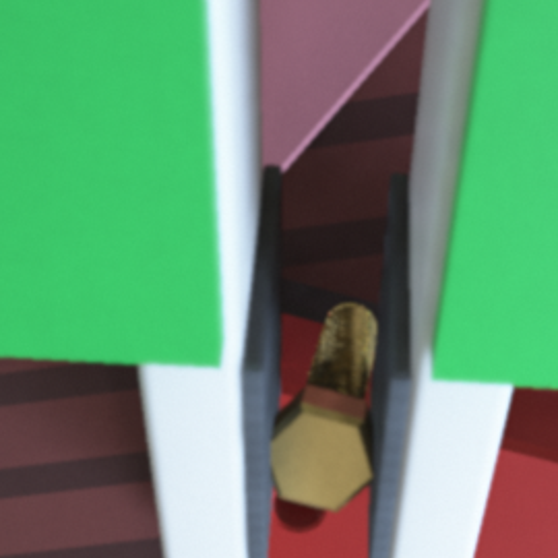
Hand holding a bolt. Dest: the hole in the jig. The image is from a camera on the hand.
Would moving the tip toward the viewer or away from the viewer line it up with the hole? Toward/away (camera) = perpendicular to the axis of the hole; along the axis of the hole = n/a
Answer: away
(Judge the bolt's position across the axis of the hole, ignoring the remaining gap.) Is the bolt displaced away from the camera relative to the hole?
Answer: No
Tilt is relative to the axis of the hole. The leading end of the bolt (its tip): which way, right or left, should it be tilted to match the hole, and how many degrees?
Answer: Left, 3°
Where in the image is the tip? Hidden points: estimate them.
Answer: x=350, y=328
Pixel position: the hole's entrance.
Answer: x=298, y=507
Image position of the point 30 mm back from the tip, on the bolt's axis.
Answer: x=323, y=445
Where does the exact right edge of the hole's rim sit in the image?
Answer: x=323, y=510
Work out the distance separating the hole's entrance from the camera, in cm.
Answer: 14.5 cm
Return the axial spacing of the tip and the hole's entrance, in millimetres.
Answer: 6.3 mm
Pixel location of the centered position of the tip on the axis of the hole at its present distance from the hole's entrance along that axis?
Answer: x=295, y=531
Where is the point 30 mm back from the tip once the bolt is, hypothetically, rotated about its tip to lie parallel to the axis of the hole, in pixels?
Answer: x=344, y=440
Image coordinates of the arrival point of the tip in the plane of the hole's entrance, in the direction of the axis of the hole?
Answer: x=351, y=310
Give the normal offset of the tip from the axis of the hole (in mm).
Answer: 26.6 mm
